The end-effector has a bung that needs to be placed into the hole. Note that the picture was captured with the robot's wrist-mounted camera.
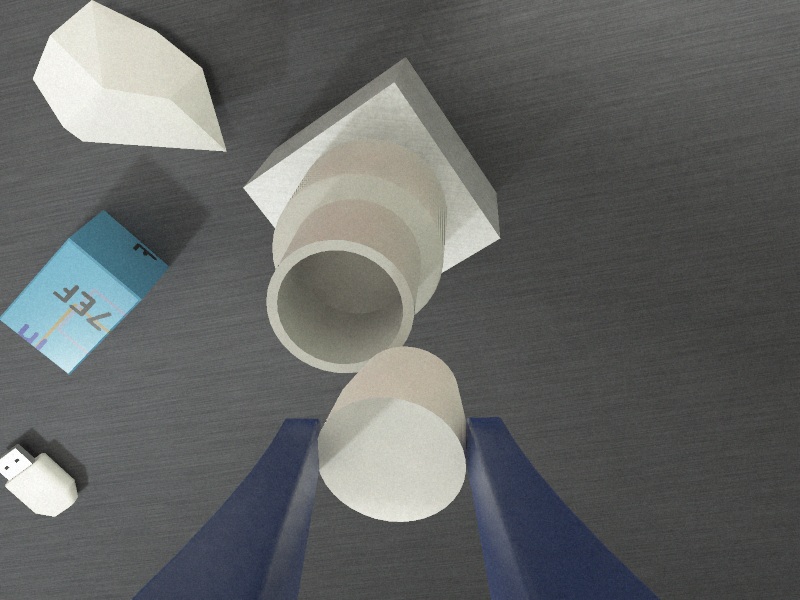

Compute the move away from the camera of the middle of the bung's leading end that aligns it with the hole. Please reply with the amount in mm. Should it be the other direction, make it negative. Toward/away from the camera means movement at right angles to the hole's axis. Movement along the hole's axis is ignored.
-12
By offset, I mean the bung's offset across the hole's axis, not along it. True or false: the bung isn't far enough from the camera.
False
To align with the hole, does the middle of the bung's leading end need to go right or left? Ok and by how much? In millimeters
17 mm left
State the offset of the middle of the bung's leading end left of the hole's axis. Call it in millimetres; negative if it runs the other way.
-17
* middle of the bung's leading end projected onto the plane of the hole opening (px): (410, 376)
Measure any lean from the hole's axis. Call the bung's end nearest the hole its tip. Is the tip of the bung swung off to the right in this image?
Yes.
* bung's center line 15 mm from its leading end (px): (397, 433)
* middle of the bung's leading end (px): (408, 390)
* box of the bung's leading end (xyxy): [358, 346, 458, 432]
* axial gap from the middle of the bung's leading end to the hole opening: 6 mm
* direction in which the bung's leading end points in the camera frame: [0.15, -0.43, 0.89]
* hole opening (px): (339, 309)
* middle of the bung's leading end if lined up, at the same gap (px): (335, 321)
